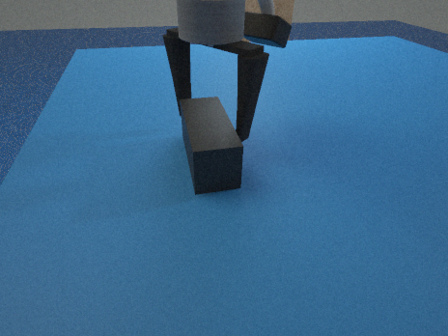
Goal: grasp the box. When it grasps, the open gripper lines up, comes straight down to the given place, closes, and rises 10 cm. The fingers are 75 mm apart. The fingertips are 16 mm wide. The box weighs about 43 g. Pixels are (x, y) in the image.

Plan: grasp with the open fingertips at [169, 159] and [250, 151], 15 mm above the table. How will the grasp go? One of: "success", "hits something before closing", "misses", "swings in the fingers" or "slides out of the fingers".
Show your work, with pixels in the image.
Way in: clear.
The fingers overlap it by 29 mm from their tips.
Width at the pads: 39 mm
Once gripped, the pads press on it head-on.
Weight: about 43 g
Center of mass: [207, 140], 15 mm horizontally from the middle of where it's gripped
The pads can hold that.
Answer: success
